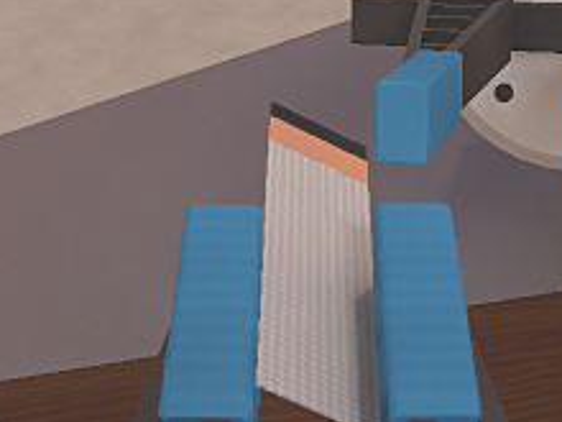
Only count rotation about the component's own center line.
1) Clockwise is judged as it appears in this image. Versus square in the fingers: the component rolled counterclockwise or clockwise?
Clockwise

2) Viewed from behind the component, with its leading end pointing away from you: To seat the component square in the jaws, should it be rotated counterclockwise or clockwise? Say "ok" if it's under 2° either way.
Counterclockwise

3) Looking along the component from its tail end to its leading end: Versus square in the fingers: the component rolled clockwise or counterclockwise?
Clockwise

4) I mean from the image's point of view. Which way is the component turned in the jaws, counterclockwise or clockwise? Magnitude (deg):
Clockwise, 30°
